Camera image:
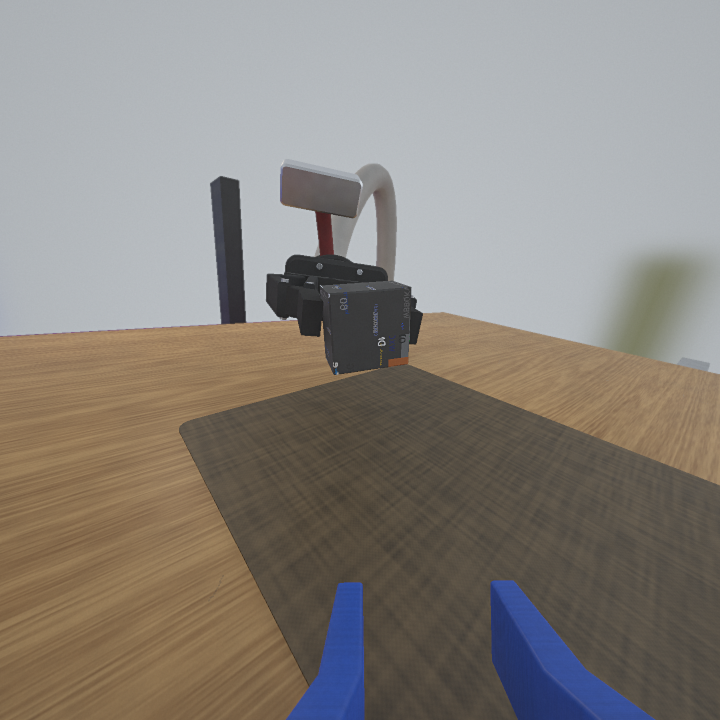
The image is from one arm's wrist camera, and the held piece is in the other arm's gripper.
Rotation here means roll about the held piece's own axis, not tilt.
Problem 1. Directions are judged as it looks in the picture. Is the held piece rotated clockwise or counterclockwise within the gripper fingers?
counterclockwise
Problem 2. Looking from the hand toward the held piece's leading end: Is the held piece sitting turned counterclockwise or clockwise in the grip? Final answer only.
clockwise
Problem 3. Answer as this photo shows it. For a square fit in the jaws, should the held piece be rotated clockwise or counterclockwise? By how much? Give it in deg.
clockwise, 10 degrees
